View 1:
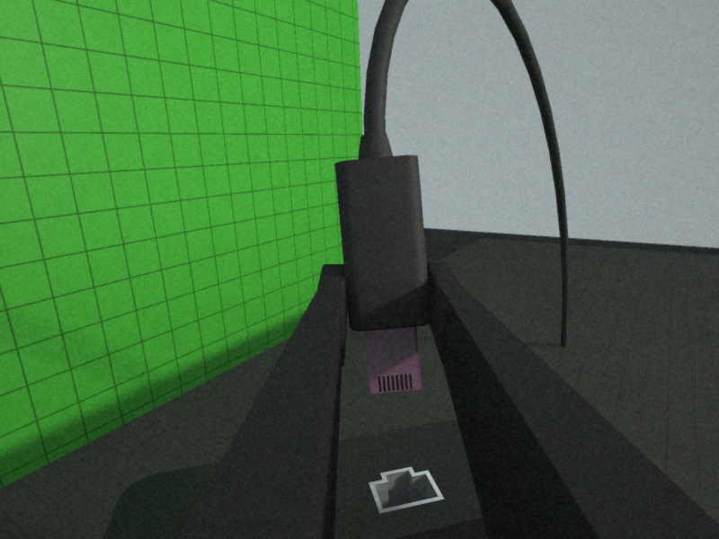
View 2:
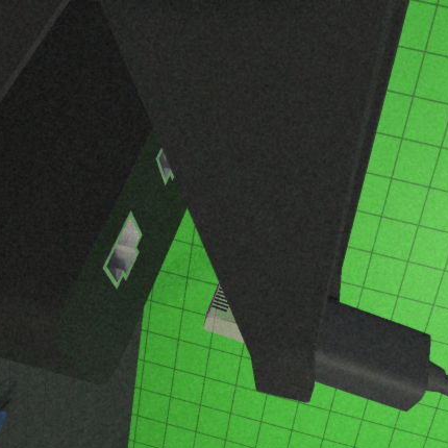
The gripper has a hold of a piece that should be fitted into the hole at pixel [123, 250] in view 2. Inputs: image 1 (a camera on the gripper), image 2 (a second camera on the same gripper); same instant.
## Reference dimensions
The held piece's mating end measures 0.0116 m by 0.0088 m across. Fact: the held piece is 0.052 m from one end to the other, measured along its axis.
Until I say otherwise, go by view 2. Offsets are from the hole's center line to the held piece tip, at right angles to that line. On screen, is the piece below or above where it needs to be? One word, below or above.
below
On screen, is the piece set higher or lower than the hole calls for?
lower
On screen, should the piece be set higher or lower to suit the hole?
higher
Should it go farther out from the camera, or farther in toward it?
Farther in toward the camera, 10 mm.
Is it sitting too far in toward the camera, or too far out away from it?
Too far out away from it
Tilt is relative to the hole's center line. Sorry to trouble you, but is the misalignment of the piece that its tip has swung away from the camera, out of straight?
No
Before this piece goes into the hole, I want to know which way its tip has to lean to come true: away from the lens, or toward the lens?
Away from the lens
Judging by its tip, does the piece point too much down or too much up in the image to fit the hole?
up
